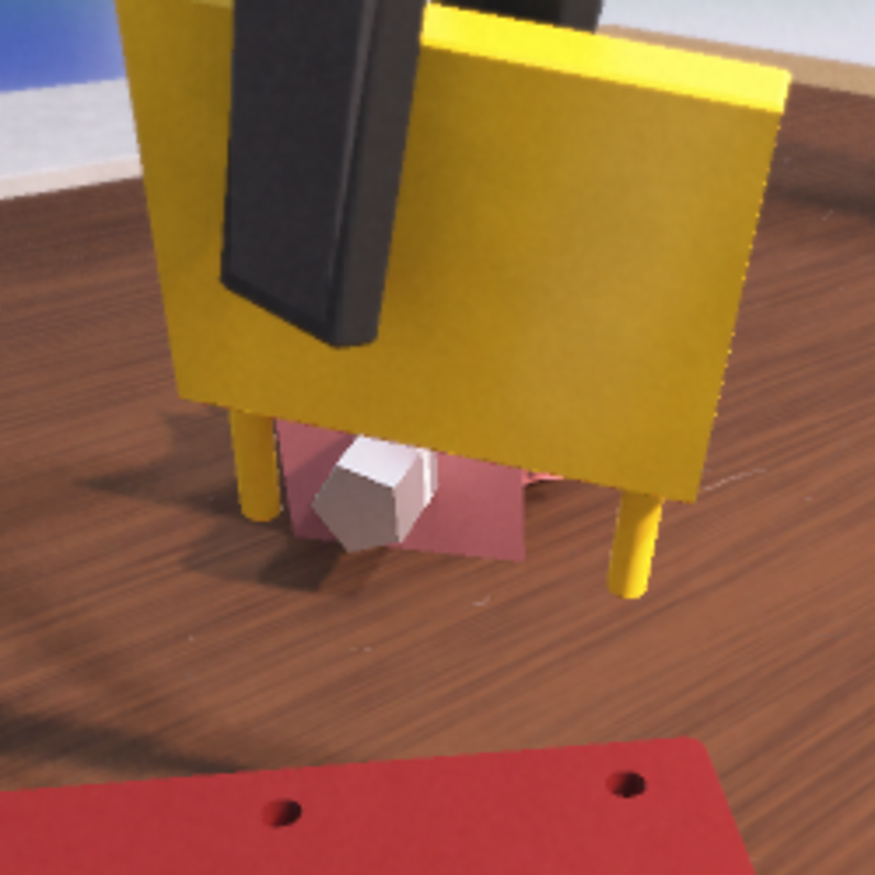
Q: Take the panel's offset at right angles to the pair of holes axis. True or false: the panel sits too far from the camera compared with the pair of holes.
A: True

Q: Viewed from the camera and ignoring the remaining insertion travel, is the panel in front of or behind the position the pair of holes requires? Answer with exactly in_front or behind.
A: behind

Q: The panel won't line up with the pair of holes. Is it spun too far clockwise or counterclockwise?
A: It's spun 19° too far clockwise.

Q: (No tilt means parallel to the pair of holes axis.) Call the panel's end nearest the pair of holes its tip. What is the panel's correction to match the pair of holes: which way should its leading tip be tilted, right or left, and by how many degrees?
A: Right, 4 degrees

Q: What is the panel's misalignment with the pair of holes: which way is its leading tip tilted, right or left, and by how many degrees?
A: Left, 4 degrees

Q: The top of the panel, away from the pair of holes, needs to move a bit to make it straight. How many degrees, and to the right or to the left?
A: 4° to the left

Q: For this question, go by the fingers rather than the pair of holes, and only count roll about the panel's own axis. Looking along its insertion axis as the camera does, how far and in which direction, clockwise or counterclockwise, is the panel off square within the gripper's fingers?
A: It's 26° counterclockwise off square in the fingers.

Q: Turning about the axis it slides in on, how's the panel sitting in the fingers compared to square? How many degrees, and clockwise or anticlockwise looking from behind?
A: 26 degrees anticlockwise

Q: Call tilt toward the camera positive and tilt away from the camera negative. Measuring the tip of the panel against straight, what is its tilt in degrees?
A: -9°
